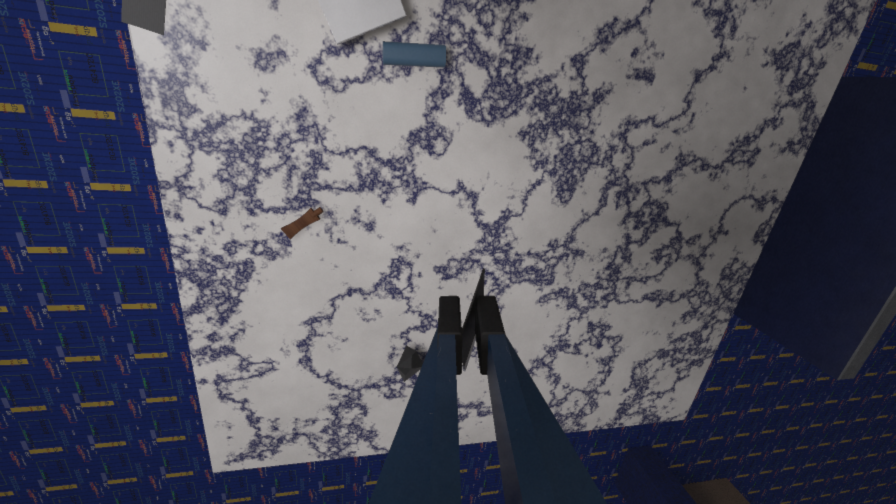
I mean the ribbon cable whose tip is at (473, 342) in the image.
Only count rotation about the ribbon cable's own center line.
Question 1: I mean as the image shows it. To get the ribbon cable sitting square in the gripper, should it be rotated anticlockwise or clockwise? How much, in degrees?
20° anticlockwise
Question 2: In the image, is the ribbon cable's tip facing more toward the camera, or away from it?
away
